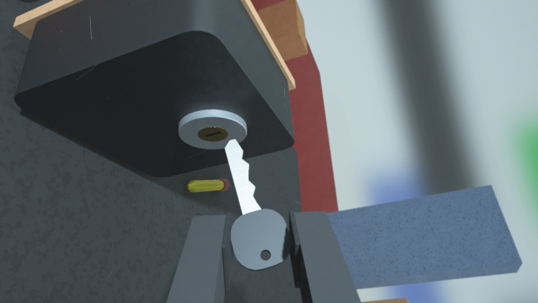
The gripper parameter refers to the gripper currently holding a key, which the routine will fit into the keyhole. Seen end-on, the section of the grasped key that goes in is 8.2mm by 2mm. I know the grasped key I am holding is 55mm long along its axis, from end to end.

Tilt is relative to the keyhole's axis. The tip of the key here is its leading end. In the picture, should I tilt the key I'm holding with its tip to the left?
No
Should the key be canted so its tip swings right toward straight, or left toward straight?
Right
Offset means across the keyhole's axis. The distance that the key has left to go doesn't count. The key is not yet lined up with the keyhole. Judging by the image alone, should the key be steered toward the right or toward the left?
Toward the left
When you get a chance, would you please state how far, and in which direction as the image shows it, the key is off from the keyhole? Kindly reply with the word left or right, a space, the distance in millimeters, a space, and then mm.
right 8.8 mm
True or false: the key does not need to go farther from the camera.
False
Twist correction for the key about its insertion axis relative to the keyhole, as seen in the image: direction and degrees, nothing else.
counterclockwise 22°
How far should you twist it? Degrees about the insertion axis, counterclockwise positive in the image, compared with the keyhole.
+22
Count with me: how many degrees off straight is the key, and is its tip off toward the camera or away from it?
2 degrees, away from the camera.
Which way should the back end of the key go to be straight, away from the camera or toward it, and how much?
Away from the camera, 2 degrees.
